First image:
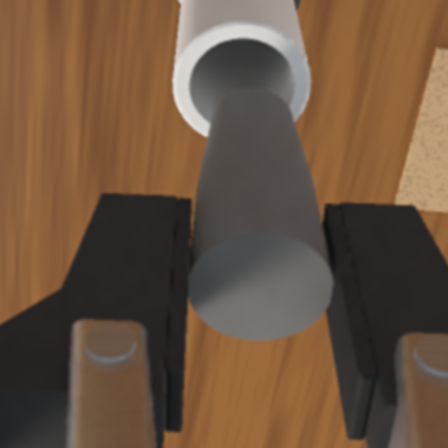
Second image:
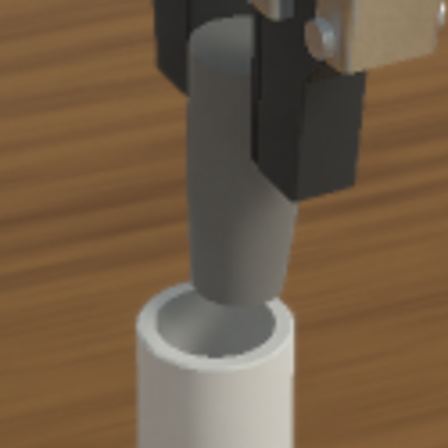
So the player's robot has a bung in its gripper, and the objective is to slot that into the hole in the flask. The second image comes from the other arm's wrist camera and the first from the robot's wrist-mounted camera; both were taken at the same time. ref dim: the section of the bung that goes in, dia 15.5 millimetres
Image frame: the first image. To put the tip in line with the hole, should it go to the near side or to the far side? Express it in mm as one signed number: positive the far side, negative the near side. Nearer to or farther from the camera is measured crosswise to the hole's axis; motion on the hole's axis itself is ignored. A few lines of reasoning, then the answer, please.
The first image: tip at [251, 124], hole at [241, 86]
The second image: tip at [237, 281], hole at [215, 322]
Let g be the gap along the axis, d the offset away from the first image's camera, and s the offset to the right in the first image
s ≈ 1.1 mm
In the first image it looks 5.6 mm out along the axis: 0.45 g + 0.89 d - 0.01 s = 5.6
In the second image it looks 5.3 mm out along the axis: 0.82 g + 0.32 d + 0.47 s = 5.3
Solving: g = 4.2 mm, d = 4.2 mm
Final answer: -4.2

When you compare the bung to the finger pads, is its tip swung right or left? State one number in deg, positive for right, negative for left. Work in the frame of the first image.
0

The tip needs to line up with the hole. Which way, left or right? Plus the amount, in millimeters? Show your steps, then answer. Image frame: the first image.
Tip at [251, 124], hole at [241, 86]
Gap along the axis ≈ 4.2 mm
Pushed straight in, it lands at [250, 111]
Its miss has a component of 7.5 px right
Scale that way ≈ 6.61 px/mm
Offset = 7.5 / 6.61 = 1.1 mm
Final answer: 1.1 mm left

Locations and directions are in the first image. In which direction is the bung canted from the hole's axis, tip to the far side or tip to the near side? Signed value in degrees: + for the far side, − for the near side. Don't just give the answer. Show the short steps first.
Tip at [251, 124]
30 mm back along its center line: [258, 259]
If it were straight, that would be at [261, 249]
The difference has a component of 9.9 px to the far side
At about 6.77 px/mm, that's 9.9 / 6.77 = 1.5 mm
Its tail end leans asin(1.5 / 30) = 3° that way, so its tip points to the near side
Final answer: -3

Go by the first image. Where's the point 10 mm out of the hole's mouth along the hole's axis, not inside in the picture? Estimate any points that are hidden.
[243, 118]

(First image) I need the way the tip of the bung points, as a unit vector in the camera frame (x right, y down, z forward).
[0.04, -0.55, 0.84]

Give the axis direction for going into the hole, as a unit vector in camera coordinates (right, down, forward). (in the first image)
[0.03, -0.51, 0.86]

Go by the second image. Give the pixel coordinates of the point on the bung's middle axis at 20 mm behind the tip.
[246, 149]

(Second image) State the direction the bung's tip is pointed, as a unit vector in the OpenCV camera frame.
[-0.05, 0.92, 0.38]

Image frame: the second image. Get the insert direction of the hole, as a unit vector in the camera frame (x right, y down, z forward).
[0.00, 0.92, 0.39]

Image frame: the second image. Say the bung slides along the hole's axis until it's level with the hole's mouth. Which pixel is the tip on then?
[236, 307]
